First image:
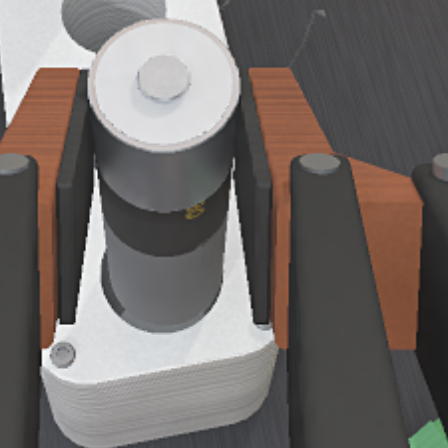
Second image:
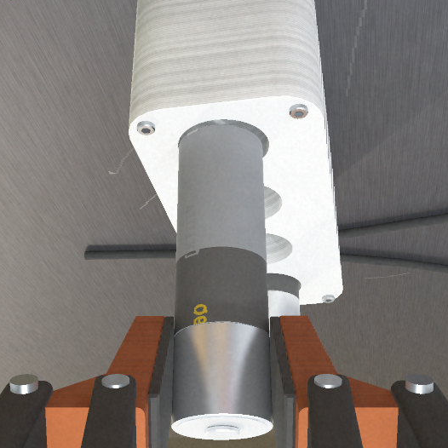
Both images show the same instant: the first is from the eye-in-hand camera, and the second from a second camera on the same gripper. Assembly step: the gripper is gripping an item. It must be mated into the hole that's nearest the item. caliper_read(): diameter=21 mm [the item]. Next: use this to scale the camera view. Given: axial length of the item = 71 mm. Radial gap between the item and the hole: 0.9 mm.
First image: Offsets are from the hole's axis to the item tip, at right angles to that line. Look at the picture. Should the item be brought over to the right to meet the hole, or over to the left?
left
